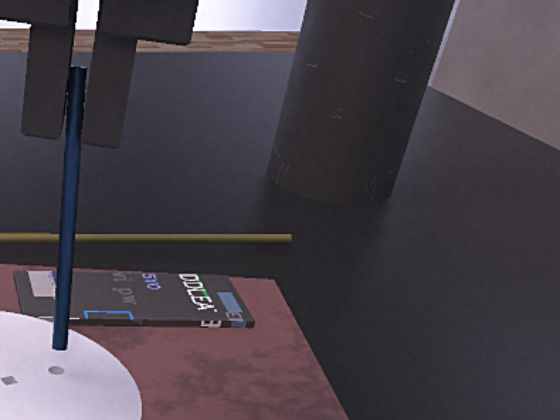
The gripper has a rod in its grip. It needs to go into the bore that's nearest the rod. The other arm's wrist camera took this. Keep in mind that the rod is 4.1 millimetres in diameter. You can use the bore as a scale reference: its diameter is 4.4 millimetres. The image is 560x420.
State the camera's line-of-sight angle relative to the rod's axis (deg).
73
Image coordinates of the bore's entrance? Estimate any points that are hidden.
(56, 370)
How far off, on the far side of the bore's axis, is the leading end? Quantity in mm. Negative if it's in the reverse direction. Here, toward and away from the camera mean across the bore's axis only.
-0.5
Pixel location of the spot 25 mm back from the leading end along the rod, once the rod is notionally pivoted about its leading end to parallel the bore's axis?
(70, 259)
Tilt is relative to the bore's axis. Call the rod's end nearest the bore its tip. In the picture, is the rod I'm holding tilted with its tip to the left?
No
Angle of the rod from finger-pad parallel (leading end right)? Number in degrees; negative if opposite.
+5
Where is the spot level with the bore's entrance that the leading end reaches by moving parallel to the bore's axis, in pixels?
(56, 371)
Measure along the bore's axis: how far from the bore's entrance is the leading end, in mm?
7.2 mm
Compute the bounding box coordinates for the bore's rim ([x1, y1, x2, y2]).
[48, 366, 64, 374]
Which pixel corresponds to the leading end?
(59, 348)
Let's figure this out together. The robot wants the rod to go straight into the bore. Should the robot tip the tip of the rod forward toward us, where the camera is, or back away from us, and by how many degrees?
Back away from us, 13 degrees.
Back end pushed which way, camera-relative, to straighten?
Toward the camera.
